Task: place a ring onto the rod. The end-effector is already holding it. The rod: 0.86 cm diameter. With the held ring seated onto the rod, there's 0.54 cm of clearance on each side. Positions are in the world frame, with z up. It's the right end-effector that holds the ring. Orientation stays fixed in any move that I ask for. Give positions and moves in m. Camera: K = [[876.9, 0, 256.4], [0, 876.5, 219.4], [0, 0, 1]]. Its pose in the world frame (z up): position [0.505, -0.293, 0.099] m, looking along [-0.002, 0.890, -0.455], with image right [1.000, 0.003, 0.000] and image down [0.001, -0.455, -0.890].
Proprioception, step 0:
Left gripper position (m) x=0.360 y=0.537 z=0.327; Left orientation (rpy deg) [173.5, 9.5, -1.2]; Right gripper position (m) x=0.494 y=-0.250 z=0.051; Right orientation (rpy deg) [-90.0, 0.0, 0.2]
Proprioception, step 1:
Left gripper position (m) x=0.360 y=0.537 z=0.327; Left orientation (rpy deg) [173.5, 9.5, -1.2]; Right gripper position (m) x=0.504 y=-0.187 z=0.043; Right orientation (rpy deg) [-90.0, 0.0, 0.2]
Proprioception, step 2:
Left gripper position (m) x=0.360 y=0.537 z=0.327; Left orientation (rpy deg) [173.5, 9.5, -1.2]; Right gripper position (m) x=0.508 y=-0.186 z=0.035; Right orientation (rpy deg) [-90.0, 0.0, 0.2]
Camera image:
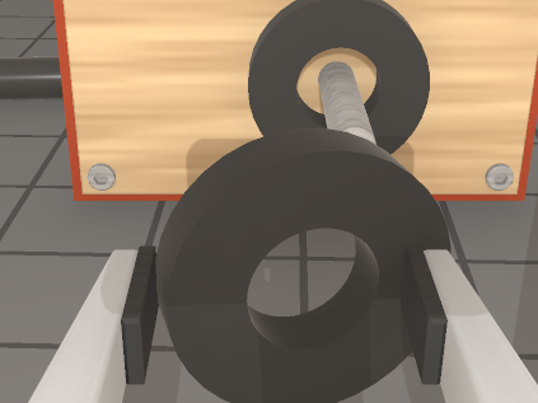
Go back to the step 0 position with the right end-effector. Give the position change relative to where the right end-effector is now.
x=-0.014 y=-0.064 z=0.016
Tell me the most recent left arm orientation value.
[173.5, 9.5, -1.2]
